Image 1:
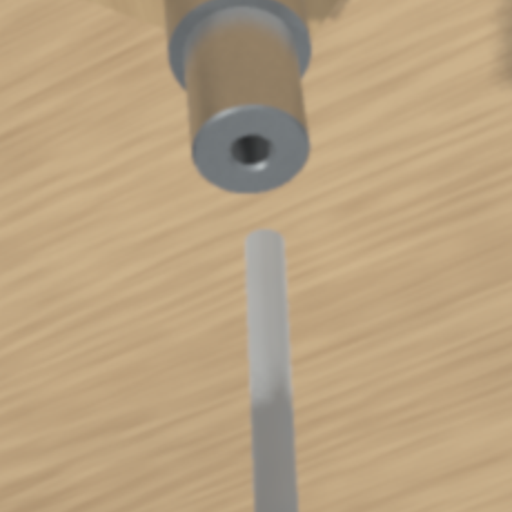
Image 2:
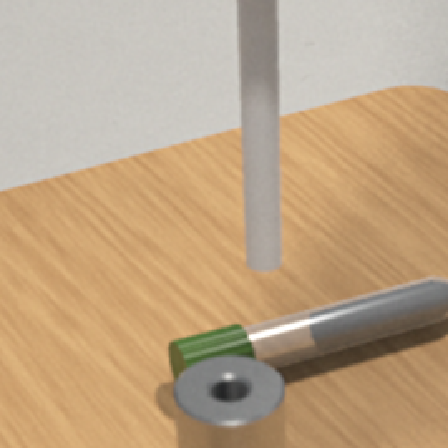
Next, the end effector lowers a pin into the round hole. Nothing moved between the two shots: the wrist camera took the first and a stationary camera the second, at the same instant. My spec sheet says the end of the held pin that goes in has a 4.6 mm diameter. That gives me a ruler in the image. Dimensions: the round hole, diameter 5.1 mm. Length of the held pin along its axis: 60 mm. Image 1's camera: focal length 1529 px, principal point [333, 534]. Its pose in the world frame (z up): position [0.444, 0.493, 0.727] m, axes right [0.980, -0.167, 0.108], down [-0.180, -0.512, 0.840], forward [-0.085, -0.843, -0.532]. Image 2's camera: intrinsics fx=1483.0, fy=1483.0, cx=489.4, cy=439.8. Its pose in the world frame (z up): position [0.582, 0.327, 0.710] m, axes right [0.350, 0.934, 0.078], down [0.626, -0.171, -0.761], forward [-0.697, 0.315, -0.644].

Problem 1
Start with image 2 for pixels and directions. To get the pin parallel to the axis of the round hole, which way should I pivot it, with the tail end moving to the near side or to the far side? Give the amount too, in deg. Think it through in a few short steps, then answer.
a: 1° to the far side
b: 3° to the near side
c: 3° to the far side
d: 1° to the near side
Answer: If it were straight, the pin would be seen about 56° from end-on
It's seen about 59° from end-on
Its tail end leans 59 - 56 = 3° to the far side, so its leading end points to the near side
Answer: b
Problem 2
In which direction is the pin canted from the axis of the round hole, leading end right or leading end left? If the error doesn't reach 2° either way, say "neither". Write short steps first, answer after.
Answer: Leading end at [264, 262]
30 mm back along its center line: [258, 35]
If it were straight, that would be at [258, 41]
The difference has a component of 0.1 px left
At about 8.88 px/mm, that's 0.1 / 8.88 = 0.0 mm
Its tail end leans asin(0.0 / 30) = 0° that way
Answer: neither
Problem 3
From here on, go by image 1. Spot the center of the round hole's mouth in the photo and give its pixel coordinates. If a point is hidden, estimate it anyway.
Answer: [251, 153]
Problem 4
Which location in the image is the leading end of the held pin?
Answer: [264, 243]
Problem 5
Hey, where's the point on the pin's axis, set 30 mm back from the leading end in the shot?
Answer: [273, 454]
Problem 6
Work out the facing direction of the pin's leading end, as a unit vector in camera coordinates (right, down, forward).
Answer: [-0.06, -0.84, 0.54]
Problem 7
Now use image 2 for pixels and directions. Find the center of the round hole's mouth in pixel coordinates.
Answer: [229, 387]
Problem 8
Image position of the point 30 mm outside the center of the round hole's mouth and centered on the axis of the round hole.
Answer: [220, 194]
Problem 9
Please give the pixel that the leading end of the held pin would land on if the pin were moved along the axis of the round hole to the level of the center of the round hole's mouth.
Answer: [267, 386]
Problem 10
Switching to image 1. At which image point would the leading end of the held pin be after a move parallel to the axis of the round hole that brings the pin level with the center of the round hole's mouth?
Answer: [251, 122]
